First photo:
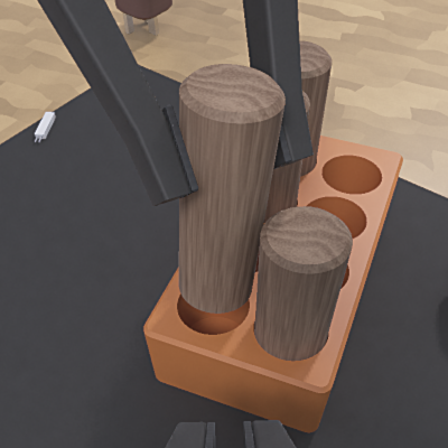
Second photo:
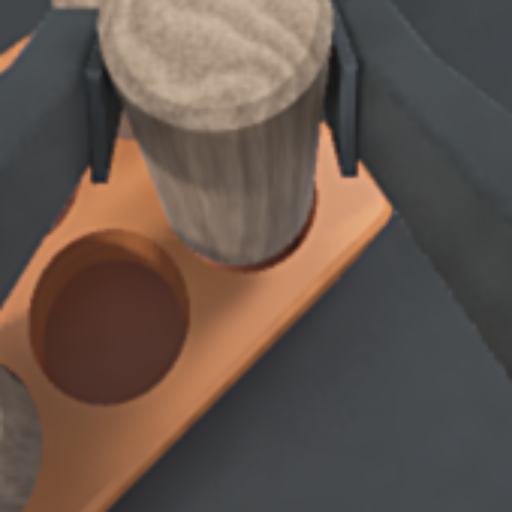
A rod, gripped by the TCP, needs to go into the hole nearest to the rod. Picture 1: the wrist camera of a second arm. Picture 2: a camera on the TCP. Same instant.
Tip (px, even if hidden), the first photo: [215, 288]
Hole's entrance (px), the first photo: [213, 304]
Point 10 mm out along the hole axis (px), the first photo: [212, 289]
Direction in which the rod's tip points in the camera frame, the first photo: [-0.08, 0.59, 0.80]
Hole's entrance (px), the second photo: [242, 192]
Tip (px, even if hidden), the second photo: [237, 186]
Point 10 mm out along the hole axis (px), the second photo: [246, 179]
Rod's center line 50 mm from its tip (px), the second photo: [225, 99]
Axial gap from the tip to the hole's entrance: 9.0 mm
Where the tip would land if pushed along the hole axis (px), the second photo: [234, 197]
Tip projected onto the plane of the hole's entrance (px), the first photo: [216, 301]

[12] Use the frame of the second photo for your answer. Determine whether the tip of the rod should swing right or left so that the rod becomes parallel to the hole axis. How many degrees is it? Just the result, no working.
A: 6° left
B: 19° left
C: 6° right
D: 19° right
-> A

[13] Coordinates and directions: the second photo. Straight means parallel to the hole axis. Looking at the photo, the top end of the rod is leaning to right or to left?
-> left

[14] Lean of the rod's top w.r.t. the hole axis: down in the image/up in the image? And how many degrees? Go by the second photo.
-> 0°

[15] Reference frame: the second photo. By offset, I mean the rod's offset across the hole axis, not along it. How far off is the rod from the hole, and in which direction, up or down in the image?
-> 1.0 mm down

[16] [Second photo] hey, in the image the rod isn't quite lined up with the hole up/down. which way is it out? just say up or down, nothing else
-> down

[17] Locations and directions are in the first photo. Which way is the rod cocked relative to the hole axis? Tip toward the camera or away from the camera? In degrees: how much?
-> Toward, 3°
